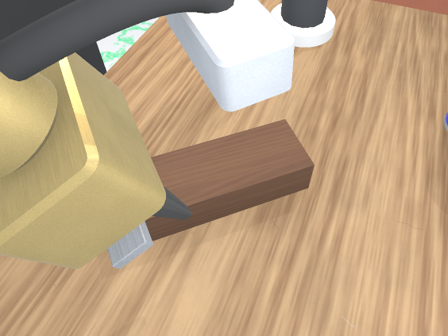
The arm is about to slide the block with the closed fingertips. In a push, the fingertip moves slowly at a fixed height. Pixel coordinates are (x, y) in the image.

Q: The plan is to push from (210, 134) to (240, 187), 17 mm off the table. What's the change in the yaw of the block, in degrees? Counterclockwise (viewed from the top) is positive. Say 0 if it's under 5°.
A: -21
